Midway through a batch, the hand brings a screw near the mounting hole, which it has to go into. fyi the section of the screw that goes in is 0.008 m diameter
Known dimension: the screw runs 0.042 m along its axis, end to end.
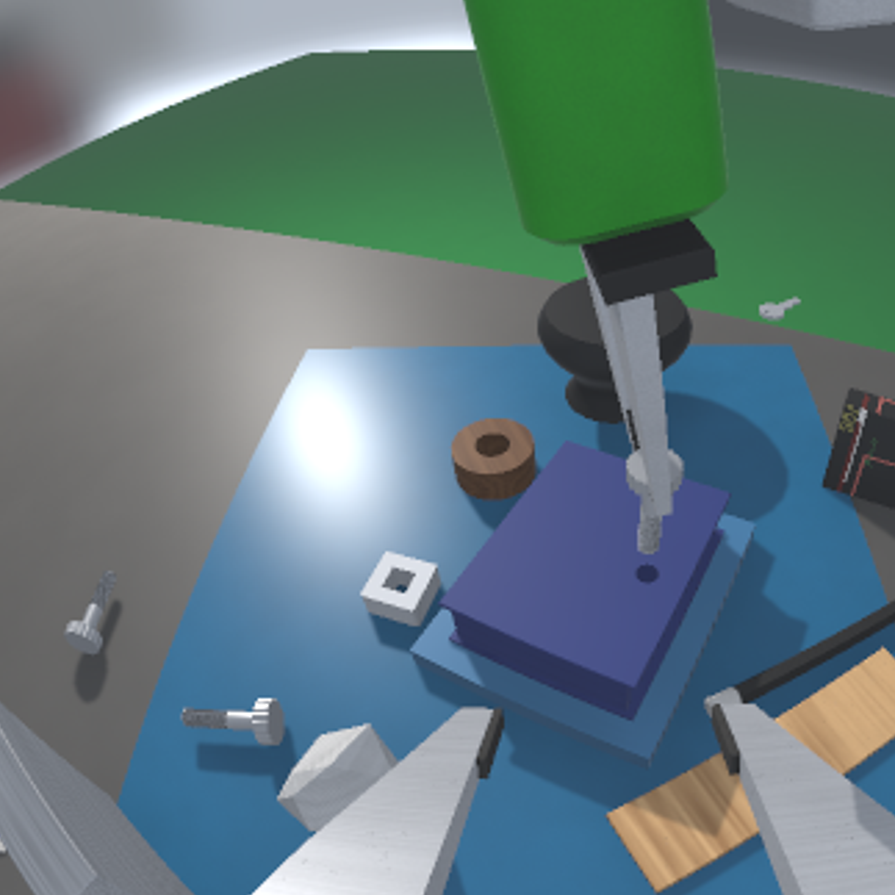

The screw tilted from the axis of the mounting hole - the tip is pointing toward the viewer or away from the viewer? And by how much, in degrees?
0 degrees

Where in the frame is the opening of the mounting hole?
(647, 573)

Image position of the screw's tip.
(648, 546)

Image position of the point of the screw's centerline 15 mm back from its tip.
(650, 520)

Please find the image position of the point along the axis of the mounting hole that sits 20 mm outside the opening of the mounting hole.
(649, 540)

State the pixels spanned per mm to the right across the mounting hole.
2.5

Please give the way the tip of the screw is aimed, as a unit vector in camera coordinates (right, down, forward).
[-0.02, 0.79, 0.62]

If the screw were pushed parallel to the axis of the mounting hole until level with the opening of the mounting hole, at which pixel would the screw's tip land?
(646, 573)

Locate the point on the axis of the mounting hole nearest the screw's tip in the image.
(649, 546)
